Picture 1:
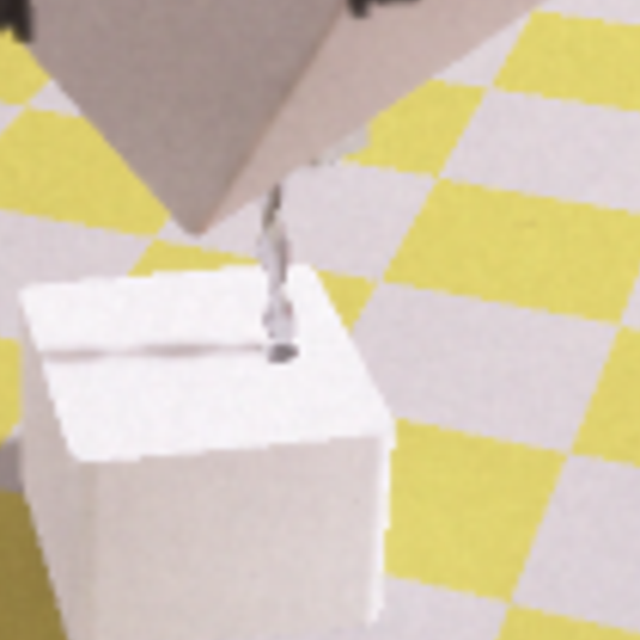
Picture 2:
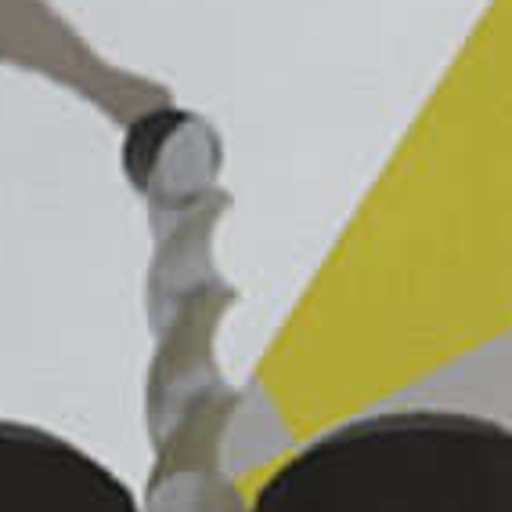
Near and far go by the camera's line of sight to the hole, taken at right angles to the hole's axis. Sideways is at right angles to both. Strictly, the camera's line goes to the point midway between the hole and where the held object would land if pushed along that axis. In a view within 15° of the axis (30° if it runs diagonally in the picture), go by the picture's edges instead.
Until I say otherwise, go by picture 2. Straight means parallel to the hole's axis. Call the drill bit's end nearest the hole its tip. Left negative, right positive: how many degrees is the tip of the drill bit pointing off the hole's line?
9.4°
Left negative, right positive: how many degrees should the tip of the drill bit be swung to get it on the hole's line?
-9.4°
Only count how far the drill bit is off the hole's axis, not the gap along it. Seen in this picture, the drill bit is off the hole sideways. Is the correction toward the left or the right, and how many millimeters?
Toward the left, 0.9 mm
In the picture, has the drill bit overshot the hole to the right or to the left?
It has overshot to the right.
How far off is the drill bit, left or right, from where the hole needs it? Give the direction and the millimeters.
0.9 mm right
